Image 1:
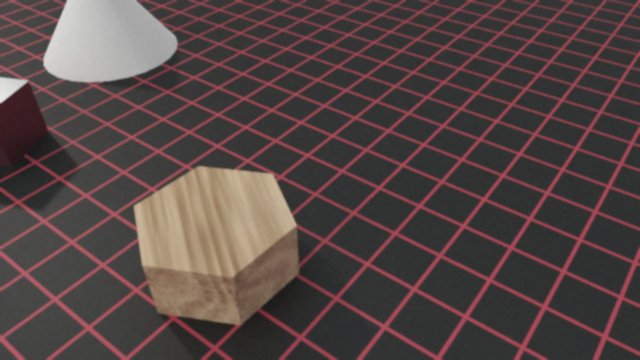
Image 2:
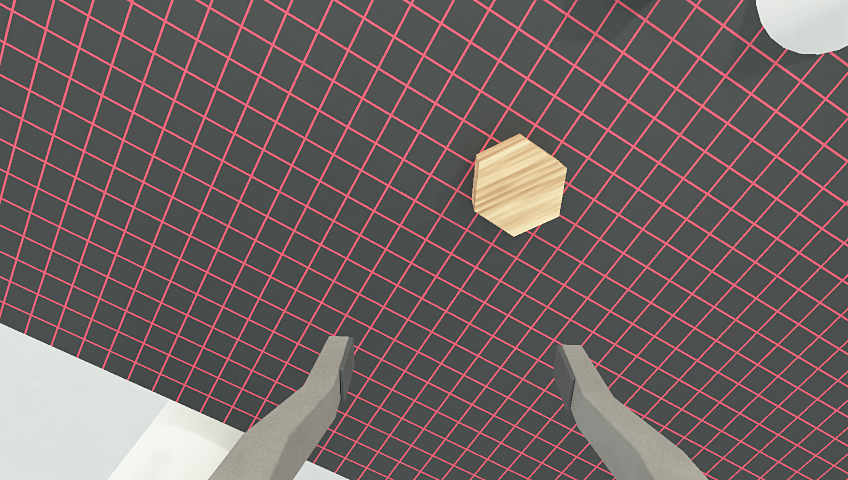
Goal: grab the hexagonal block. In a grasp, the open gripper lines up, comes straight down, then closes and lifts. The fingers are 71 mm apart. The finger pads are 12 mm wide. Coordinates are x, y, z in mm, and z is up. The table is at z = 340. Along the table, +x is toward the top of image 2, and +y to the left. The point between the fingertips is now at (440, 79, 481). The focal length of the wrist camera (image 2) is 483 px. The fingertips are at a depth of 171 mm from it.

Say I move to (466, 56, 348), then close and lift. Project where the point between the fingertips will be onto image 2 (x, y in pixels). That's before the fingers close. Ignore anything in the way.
(484, 188)

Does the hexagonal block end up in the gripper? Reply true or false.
false
